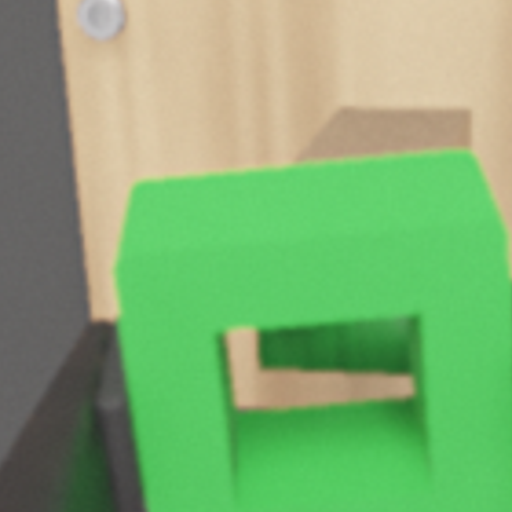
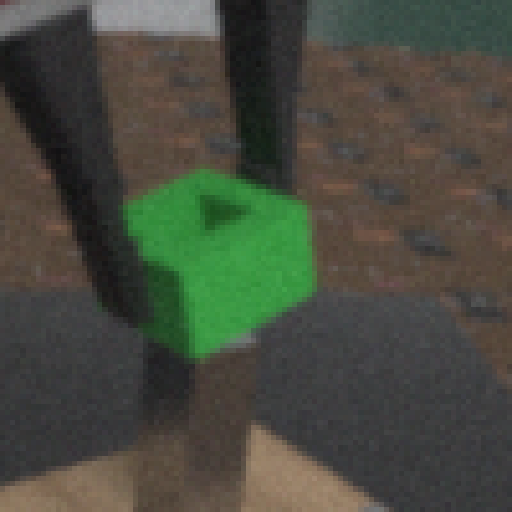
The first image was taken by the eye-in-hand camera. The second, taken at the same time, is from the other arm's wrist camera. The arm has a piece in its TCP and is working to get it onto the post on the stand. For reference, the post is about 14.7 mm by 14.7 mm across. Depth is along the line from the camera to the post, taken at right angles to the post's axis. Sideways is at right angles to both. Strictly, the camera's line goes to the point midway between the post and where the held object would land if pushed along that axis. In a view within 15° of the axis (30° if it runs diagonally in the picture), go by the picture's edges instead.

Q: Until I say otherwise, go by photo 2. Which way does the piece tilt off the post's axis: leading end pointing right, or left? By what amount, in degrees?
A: right, 13 deg

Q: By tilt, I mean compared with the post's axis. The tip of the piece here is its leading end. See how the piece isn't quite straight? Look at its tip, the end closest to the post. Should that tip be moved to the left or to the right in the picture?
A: Left

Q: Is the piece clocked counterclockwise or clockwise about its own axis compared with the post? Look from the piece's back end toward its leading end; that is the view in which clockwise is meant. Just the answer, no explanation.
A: counterclockwise

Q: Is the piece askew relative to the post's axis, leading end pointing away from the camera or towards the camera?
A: away

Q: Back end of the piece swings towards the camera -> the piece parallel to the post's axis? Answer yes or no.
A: no
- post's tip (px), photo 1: [333, 297]
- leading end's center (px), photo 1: [317, 323]
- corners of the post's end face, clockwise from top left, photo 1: [247, 215], [413, 219], [416, 377], [257, 370]
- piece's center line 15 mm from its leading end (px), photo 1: [325, 404]
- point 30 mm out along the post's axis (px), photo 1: [250, 440]
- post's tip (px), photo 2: [203, 333]
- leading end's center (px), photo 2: [206, 300]
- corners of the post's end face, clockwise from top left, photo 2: [146, 326], [210, 311], [260, 341], [195, 358]
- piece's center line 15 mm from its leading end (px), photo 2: [193, 225]
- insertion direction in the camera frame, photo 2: [-0.12, 0.90, 0.43]
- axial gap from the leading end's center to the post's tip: 6.6 mm
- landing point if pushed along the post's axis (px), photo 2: [203, 333]
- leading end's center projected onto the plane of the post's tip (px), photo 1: [333, 297]
